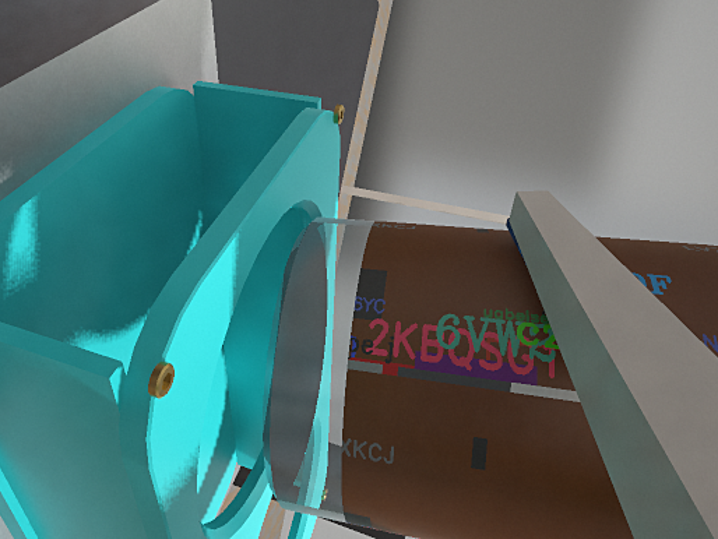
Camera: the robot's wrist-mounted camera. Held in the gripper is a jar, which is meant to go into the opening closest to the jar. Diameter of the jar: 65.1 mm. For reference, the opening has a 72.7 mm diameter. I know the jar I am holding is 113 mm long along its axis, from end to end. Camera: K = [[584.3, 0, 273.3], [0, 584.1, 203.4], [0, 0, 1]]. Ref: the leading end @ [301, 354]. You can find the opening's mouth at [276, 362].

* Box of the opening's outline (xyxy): [202, 208, 324, 532]
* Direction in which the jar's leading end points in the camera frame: [-0.96, -0.06, 0.28]
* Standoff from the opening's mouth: 4.6 mm
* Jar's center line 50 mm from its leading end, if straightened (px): [529, 419]
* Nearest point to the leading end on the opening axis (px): [295, 368]
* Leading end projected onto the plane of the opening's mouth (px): [283, 349]
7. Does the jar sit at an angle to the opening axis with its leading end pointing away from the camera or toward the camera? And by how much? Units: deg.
Toward, 0.4°
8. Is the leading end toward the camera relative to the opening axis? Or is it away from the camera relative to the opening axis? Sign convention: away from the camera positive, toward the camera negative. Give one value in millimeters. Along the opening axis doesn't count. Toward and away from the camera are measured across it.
3.1
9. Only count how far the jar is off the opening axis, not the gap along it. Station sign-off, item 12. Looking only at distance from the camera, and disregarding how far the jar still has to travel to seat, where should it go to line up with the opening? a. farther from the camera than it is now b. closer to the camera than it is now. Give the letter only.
b
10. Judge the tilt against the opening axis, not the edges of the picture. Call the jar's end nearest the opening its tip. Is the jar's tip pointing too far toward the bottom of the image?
Yes
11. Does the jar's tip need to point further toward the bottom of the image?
No
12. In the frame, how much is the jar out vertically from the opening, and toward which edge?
3.4 mm, toward the top edge
